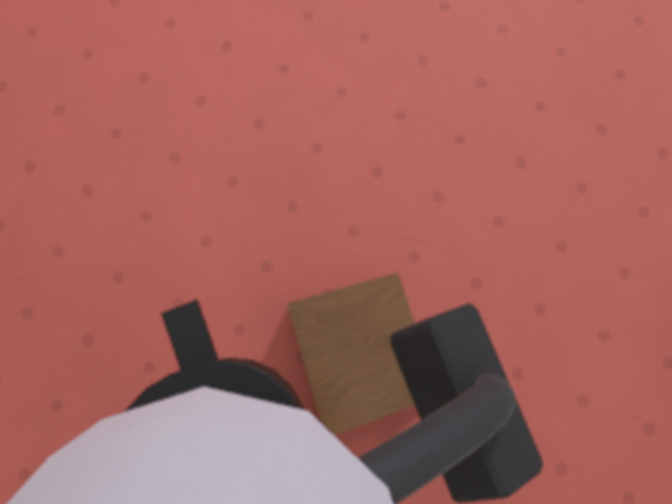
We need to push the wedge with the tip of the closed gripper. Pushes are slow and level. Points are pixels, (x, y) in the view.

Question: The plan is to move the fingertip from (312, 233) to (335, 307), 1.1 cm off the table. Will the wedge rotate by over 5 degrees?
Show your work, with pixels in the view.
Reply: In the view, it goes mostly down.
The center of mass is at (348, 355).
The push's line passes through the center of mass.
Pushing down, through the center of mass, slides it with almost no turn.
Answer: No.
